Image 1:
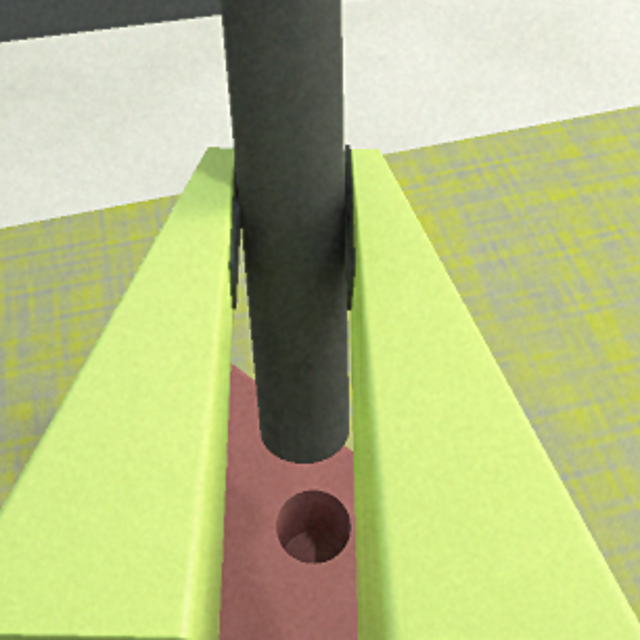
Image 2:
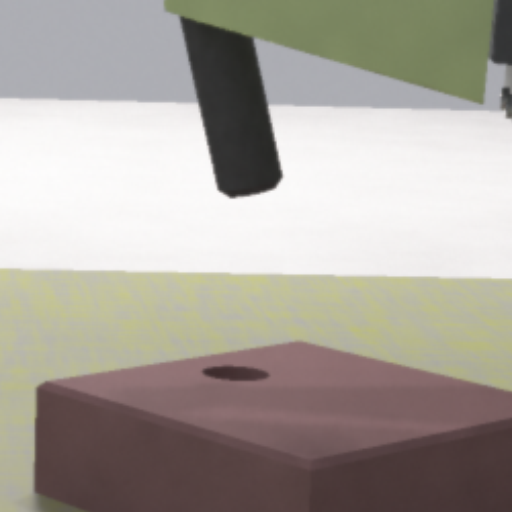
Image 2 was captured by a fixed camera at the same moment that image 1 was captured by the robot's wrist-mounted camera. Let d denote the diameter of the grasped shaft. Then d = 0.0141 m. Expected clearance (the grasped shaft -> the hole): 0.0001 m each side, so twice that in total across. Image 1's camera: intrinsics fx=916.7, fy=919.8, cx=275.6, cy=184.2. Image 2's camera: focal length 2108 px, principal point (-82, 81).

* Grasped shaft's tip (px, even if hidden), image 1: (305, 437)
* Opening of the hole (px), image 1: (313, 525)
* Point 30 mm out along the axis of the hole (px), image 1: (309, 450)
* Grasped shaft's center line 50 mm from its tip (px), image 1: (290, 167)
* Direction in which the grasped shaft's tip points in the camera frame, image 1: [0.06, 0.84, 0.54]
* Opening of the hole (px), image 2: (235, 373)
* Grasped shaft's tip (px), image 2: (252, 192)
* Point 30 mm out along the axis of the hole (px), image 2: (240, 233)
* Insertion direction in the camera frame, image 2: [-0.02, 1.00, 0.09]
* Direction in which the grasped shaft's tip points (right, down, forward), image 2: [0.22, 0.98, 0.04]
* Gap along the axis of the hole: 38.8 mm
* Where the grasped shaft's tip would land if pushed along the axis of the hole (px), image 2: (246, 374)
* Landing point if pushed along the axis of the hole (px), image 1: (310, 537)
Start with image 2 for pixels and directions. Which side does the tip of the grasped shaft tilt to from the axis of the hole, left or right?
Right
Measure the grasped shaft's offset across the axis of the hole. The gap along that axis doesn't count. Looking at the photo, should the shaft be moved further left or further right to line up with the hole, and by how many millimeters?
Further left, 2.3 mm
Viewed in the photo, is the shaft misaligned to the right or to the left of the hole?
Right
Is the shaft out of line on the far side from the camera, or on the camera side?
On the camera side, 0.7 mm.
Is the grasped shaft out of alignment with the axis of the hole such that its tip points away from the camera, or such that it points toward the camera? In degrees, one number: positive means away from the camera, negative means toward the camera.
0
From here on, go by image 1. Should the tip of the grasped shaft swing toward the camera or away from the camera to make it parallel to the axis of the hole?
Away
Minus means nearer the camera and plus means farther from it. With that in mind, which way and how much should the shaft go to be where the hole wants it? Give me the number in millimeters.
+2.3 mm
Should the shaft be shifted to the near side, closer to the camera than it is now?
No
